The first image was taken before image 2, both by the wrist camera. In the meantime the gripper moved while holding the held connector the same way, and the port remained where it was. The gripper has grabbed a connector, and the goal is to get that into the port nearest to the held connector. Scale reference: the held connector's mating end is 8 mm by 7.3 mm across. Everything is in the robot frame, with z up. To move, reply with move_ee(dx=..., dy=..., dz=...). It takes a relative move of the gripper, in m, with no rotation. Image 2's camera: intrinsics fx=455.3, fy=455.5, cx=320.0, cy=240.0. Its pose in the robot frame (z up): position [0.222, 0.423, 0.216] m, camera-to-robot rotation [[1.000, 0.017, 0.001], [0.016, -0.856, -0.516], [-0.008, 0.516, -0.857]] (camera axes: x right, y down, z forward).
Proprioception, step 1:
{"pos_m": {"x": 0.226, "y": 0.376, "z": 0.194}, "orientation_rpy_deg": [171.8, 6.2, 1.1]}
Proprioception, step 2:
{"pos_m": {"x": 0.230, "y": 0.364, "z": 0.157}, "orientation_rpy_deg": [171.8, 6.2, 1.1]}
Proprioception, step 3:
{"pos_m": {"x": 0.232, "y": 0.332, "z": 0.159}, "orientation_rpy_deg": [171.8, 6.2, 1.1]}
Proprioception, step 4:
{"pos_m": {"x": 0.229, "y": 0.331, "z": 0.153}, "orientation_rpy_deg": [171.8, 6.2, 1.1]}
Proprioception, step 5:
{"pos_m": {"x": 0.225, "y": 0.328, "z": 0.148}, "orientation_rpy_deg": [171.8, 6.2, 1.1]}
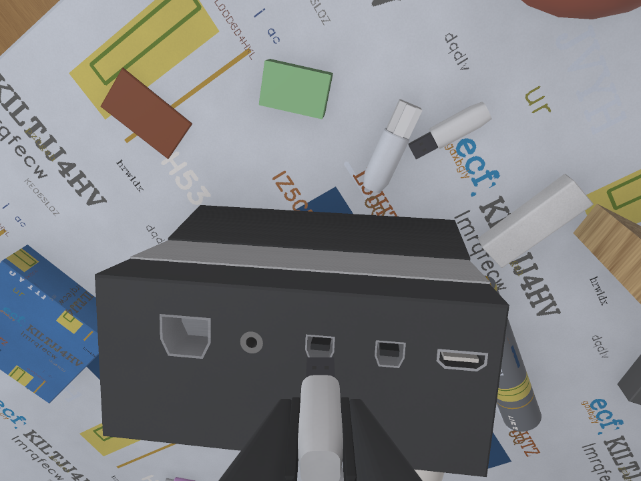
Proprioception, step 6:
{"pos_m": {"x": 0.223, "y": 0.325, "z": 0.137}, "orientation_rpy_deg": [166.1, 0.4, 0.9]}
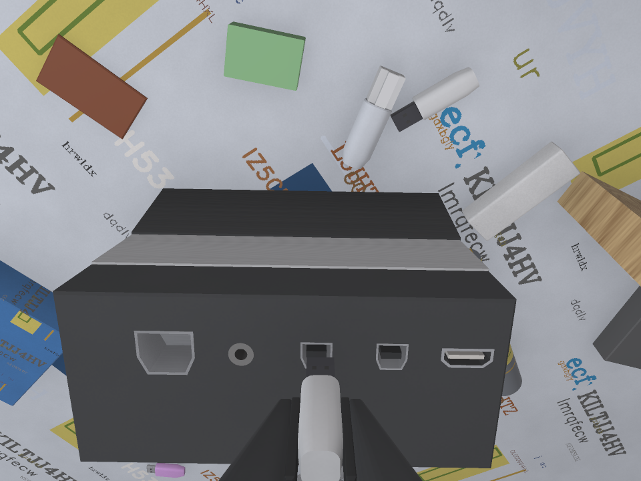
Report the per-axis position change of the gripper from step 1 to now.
{"x": -0.003, "y": -0.051, "z": -0.057}

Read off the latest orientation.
[166.1, 0.4, 0.9]
